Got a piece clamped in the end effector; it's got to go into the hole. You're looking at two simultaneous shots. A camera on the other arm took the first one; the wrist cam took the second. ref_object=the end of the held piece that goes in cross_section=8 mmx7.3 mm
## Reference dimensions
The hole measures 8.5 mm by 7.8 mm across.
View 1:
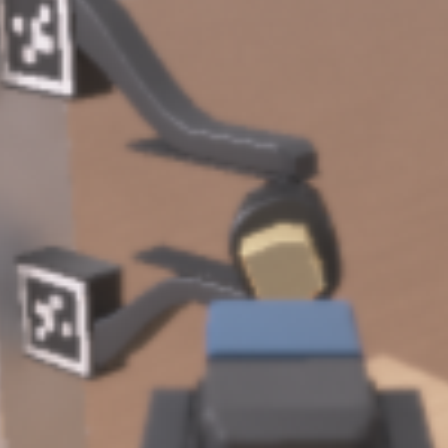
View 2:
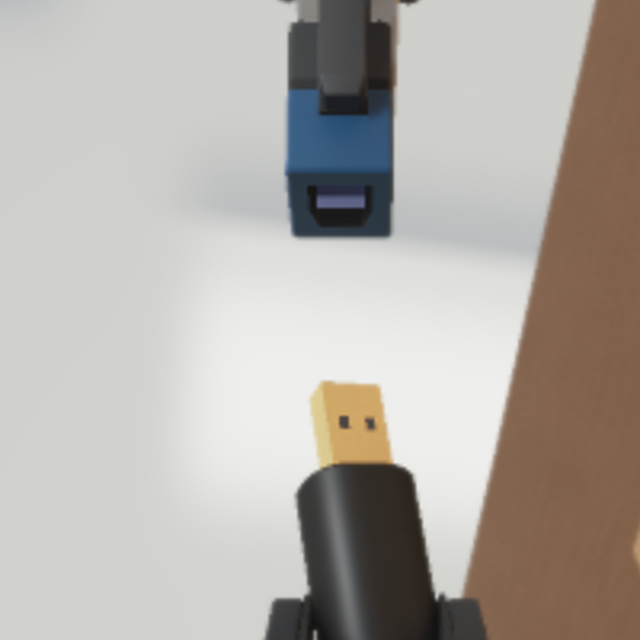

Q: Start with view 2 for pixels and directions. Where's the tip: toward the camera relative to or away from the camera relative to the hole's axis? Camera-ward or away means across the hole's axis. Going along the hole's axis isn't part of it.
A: away
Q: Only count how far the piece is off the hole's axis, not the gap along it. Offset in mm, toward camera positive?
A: -1.3 mm
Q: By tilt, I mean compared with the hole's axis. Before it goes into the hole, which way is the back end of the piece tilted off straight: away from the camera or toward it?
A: The back end is tilted 2° away from the camera.
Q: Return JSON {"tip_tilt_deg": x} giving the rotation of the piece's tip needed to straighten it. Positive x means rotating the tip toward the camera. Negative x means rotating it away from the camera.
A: {"tip_tilt_deg": -2}
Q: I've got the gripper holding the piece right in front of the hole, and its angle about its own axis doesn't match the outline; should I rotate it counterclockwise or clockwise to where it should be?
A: Rotate it 22° counterclockwise.
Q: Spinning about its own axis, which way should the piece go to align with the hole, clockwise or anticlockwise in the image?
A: It should go anticlockwise.
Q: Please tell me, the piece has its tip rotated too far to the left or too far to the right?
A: Too far to the left.
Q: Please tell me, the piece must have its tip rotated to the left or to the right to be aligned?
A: To the right.
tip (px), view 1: [284, 275]
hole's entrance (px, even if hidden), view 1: [280, 370]
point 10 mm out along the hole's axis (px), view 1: [277, 332]
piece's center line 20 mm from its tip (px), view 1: [286, 247]
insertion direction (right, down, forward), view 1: [0.02, 0.43, -0.90]
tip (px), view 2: [340, 396]
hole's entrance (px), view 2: [340, 207]
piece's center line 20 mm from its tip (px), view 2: [363, 543]
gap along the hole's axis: 27.9 mm
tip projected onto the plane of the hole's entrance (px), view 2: [341, 213]
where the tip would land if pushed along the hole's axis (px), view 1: [294, 370]
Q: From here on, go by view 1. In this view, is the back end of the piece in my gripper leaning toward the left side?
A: No
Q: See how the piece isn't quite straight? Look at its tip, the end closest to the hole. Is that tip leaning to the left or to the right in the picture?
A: Left
